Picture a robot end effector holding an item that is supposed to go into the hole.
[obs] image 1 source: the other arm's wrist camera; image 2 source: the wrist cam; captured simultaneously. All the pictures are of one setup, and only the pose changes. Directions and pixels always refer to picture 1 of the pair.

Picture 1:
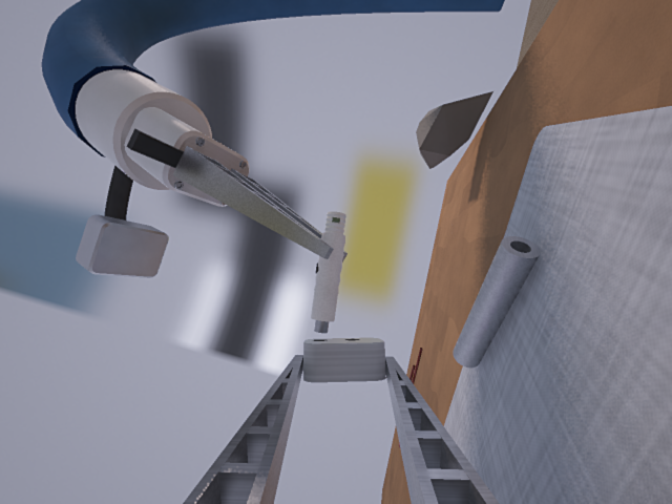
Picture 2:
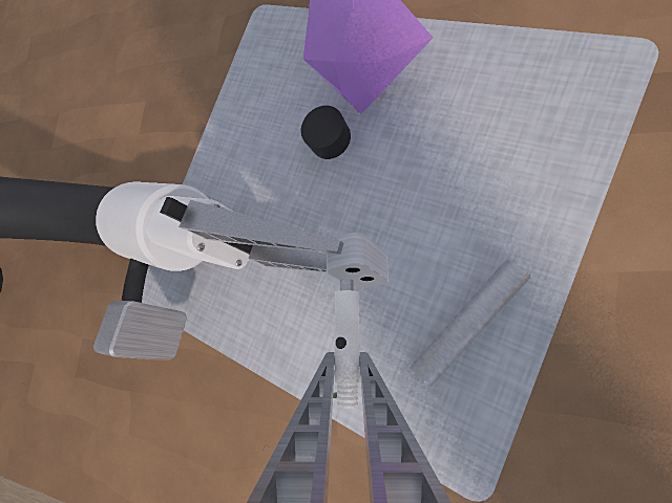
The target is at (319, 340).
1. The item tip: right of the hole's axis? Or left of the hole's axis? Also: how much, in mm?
0 mm

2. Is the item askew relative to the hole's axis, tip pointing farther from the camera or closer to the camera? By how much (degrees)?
farther, 5°

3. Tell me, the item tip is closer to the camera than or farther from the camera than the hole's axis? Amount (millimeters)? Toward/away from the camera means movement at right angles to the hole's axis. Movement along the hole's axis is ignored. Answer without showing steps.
closer, 4 mm
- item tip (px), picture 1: (320, 331)
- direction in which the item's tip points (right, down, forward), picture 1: [-0.13, 0.99, -0.08]

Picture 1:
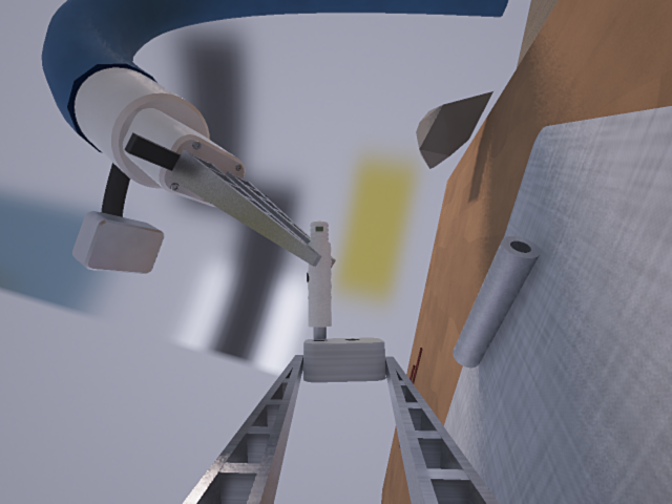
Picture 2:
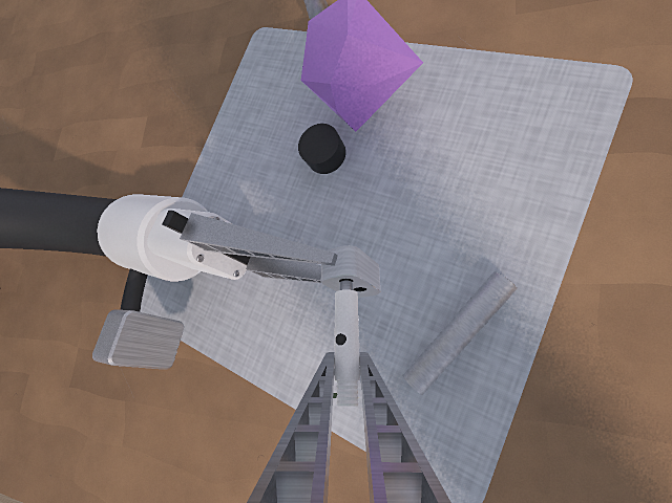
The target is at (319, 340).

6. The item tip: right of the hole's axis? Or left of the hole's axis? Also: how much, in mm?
0 mm

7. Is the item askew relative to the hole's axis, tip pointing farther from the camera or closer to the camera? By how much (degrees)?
0°

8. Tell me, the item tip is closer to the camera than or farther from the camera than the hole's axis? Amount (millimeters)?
0 mm
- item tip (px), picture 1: (319, 338)
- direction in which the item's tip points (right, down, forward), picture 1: [0.01, 0.99, -0.16]

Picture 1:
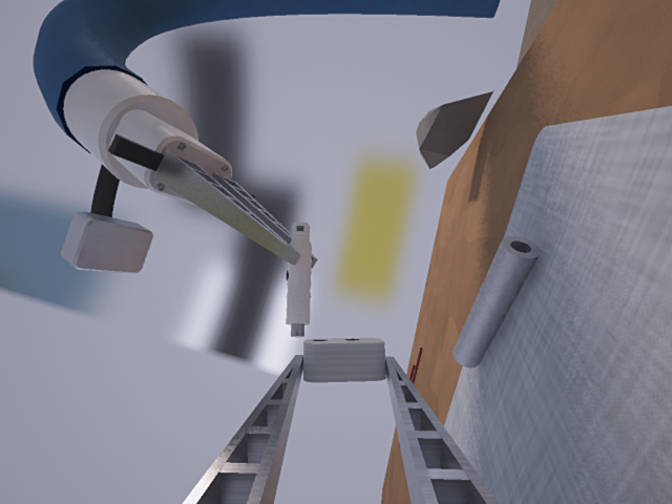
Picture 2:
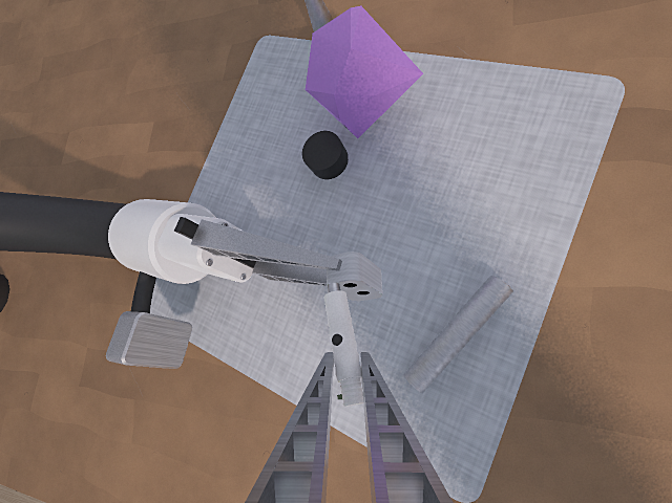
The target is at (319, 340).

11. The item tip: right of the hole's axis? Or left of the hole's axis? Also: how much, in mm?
left, 11 mm

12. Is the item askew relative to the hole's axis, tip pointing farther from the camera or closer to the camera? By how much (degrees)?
closer, 11°

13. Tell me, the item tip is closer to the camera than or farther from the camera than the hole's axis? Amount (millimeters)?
closer, 4 mm
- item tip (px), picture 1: (297, 336)
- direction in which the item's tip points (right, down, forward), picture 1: [0.01, 0.94, -0.34]

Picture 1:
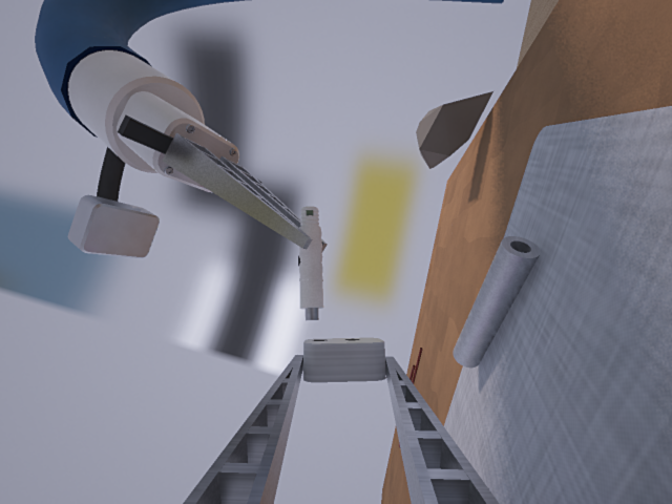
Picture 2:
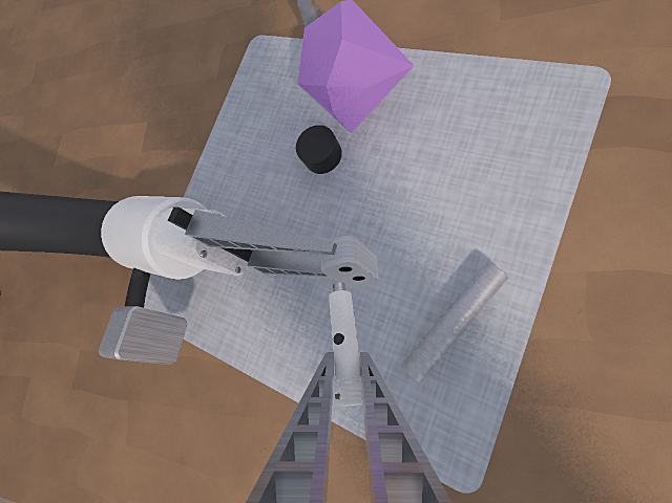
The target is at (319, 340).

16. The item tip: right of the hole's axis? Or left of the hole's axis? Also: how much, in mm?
left, 4 mm

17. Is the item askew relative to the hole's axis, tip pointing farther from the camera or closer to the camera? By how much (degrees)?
closer, 6°

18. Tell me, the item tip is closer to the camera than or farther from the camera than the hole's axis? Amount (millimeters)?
closer, 2 mm
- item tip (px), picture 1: (312, 320)
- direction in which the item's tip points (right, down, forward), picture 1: [0.04, 0.97, -0.26]

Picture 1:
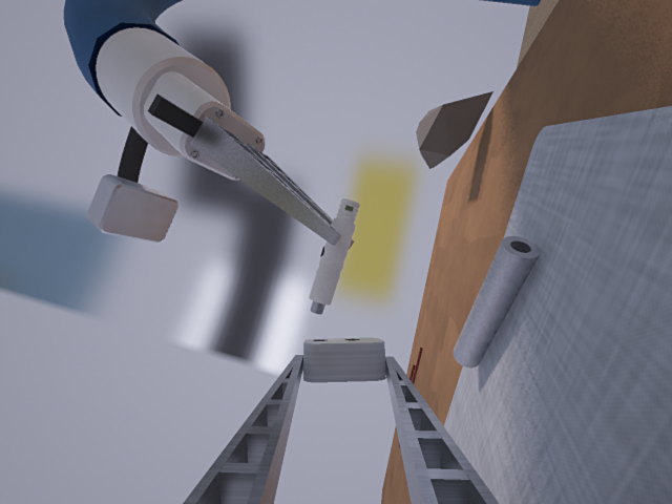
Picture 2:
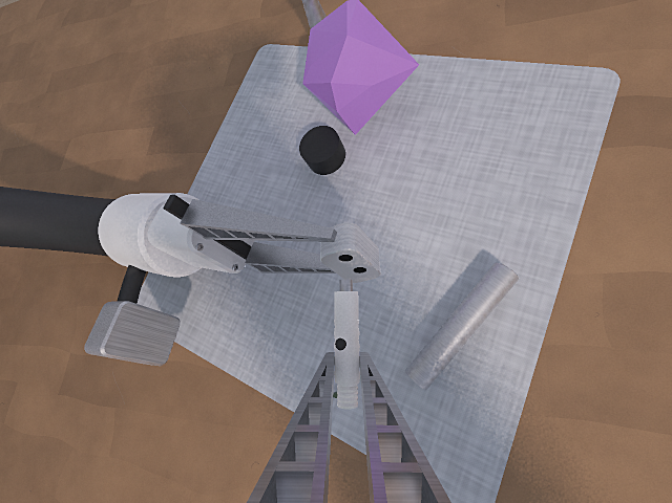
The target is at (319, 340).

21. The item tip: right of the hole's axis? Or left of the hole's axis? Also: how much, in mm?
left, 2 mm

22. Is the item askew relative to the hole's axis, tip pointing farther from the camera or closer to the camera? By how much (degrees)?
farther, 10°

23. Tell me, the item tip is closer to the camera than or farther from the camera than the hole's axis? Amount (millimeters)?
farther, 1 mm
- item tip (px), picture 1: (316, 312)
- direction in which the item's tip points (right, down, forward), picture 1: [-0.30, 0.95, 0.00]

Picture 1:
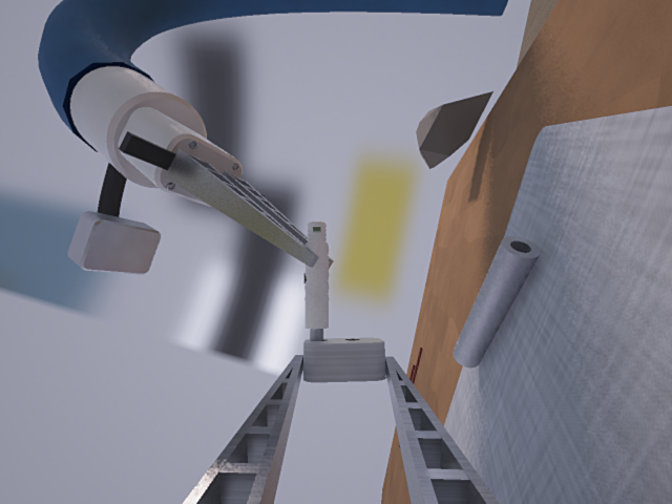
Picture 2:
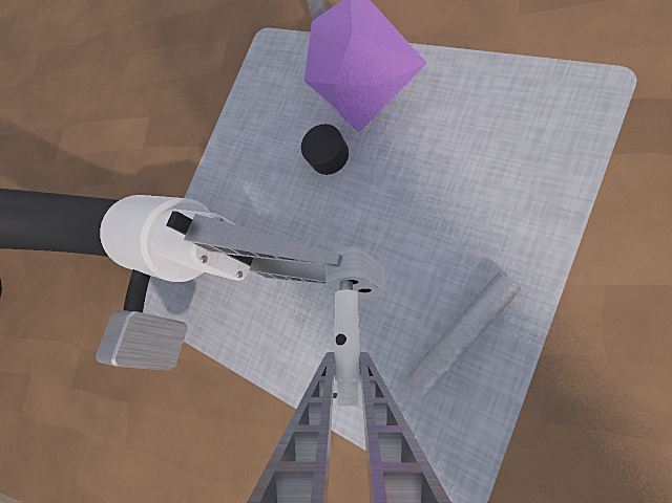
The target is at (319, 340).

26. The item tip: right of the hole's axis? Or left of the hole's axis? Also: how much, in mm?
left, 1 mm

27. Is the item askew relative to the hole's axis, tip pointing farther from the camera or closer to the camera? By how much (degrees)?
0°

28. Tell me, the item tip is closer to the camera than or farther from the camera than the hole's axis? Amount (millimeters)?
closer, 2 mm
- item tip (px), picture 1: (316, 340)
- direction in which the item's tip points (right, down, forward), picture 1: [0.01, 0.99, -0.16]
